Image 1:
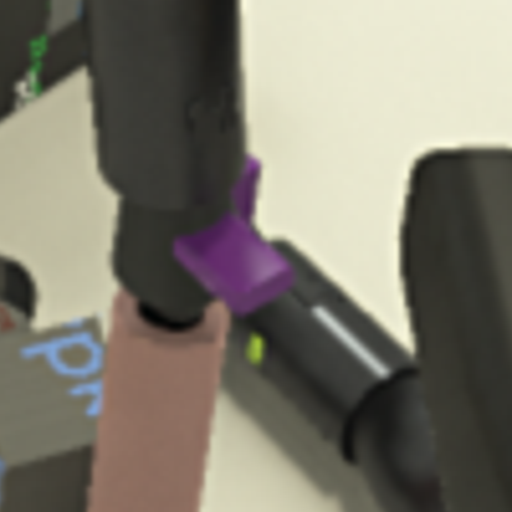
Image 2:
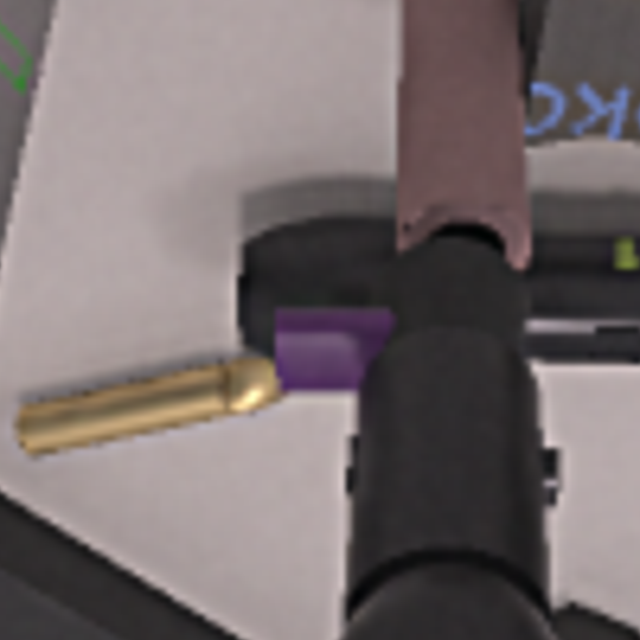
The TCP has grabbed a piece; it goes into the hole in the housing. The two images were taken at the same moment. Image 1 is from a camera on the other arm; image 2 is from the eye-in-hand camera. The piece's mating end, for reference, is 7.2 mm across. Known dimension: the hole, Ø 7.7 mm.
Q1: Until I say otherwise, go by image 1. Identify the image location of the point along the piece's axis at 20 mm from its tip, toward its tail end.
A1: [172, 163]
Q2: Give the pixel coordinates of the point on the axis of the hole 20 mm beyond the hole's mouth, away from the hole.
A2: [190, 156]
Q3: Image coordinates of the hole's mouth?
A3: [170, 308]
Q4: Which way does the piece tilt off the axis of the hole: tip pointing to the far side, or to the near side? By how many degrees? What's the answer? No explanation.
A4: 8° to the far side
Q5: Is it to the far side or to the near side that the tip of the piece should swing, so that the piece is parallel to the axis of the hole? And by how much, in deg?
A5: 8° to the near side
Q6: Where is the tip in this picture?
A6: [182, 302]
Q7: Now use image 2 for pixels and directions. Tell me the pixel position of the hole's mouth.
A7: [464, 250]
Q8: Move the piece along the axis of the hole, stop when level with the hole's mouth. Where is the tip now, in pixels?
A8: [448, 253]
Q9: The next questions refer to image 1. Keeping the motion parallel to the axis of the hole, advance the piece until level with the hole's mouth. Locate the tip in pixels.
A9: [180, 315]
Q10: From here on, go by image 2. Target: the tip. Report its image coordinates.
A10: [449, 266]
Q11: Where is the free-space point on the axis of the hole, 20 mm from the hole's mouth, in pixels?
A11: [467, 412]
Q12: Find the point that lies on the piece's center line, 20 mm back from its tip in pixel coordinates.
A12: [448, 395]
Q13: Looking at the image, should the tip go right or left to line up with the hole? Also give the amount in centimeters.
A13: 0.1 cm right
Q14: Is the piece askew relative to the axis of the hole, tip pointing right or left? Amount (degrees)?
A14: 1° right
